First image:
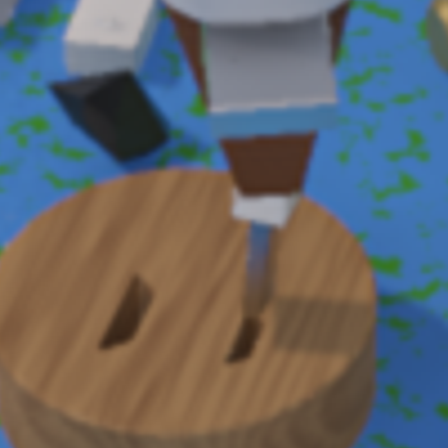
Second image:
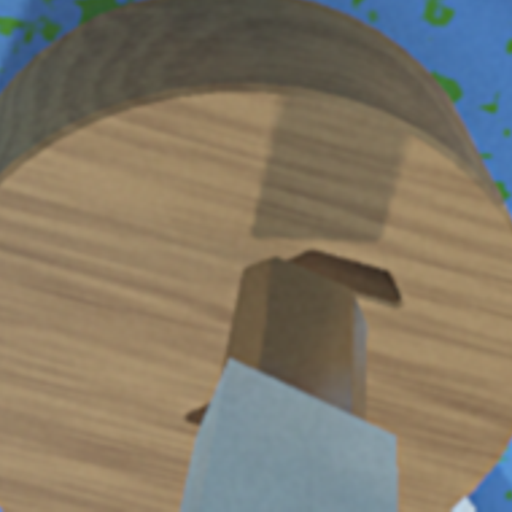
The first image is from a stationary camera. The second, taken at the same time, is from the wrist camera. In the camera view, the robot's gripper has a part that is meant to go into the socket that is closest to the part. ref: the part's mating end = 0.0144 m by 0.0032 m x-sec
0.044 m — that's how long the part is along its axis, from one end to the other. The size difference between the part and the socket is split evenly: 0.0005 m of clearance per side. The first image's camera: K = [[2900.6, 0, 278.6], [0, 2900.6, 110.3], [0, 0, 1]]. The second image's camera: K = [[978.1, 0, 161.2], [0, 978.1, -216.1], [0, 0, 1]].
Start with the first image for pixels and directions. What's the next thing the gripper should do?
Swing the part's rear end 6° left and 13° toward the camera, pivoting on its tip. Move the part 2.4 mm left and 4.8 mm toward the camera. Then slide it straight in.
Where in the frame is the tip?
(259, 303)
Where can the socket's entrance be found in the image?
(247, 336)
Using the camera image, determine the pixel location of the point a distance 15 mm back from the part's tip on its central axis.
(266, 231)
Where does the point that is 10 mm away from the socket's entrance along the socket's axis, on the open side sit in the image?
(246, 296)
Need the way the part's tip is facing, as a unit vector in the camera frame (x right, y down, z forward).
[-0.09, 0.89, 0.44]
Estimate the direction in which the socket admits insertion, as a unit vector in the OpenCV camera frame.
[0.02, 0.78, 0.63]
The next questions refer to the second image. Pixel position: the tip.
(309, 283)
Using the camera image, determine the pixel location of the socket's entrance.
(344, 275)
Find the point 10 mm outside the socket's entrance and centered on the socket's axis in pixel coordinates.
(362, 348)
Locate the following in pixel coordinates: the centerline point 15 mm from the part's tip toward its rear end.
(298, 386)
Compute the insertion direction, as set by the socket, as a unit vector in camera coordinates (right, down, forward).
[-0.01, -0.27, 0.96]
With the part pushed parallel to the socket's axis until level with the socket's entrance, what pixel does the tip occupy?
(303, 258)
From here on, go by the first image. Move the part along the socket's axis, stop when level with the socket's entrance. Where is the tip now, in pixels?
(260, 318)
